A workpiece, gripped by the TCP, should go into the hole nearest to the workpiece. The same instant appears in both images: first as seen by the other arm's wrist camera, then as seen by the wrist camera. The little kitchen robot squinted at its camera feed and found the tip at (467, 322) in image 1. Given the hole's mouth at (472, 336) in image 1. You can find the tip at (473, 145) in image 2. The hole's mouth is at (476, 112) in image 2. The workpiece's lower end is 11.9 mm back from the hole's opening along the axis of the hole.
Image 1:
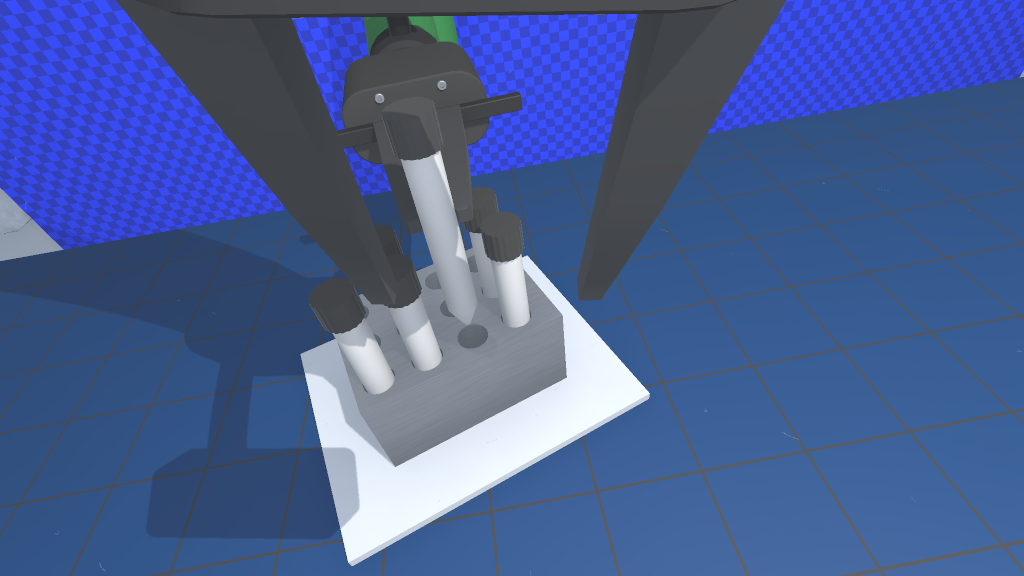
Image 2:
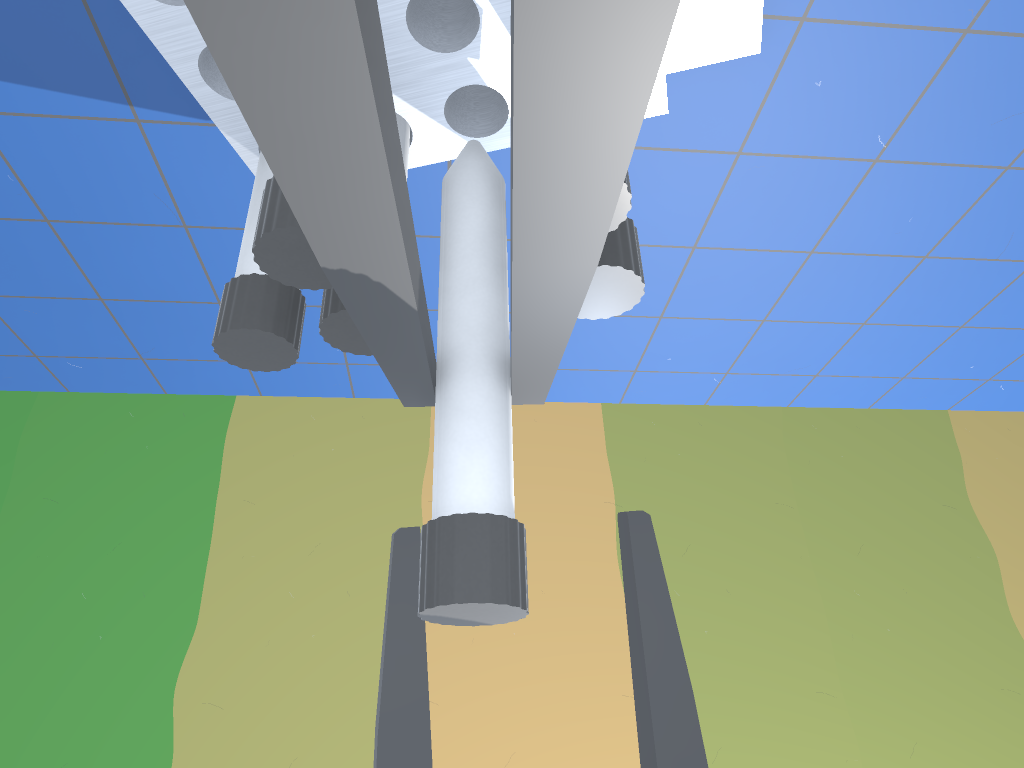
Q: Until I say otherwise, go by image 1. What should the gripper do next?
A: Shift the workpiece 1 mm right. Then guide it straight in.
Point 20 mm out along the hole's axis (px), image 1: (465, 310)
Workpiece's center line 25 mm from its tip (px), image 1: (457, 287)
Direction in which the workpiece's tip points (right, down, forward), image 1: [0.12, 0.71, 0.69]
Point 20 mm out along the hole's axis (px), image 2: (476, 168)
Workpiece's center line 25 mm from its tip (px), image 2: (473, 222)
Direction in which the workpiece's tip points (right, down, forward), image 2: [-0.03, -0.87, 0.49]
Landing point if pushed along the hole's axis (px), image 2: (473, 112)
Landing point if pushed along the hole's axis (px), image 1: (471, 336)
